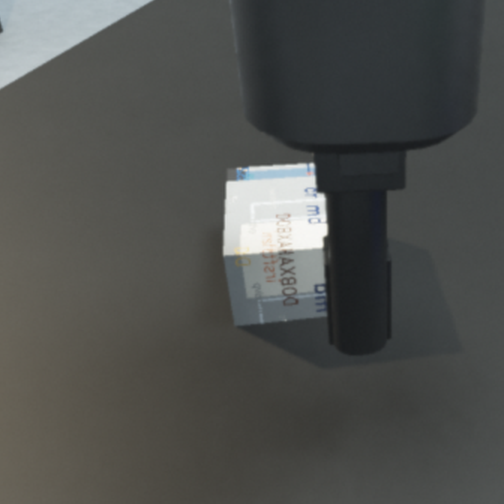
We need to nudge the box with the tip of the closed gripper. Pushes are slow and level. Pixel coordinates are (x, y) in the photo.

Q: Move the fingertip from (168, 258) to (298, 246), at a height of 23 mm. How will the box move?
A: It slides, and turns counterclockwise by about 25° (seen from above).
